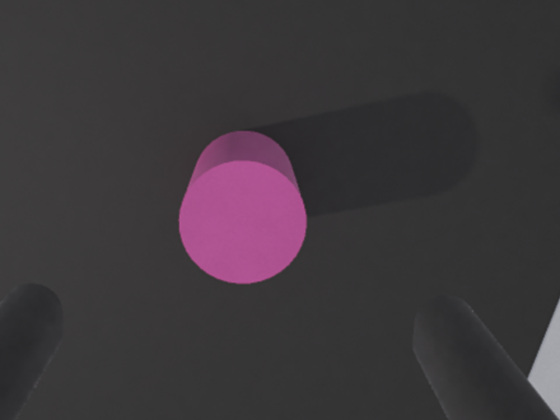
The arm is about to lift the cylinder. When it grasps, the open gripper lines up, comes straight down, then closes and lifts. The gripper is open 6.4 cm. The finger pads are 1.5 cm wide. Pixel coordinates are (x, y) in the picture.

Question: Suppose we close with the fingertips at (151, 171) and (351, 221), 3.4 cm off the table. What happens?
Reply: It's held firmly, and lifts cleanly.
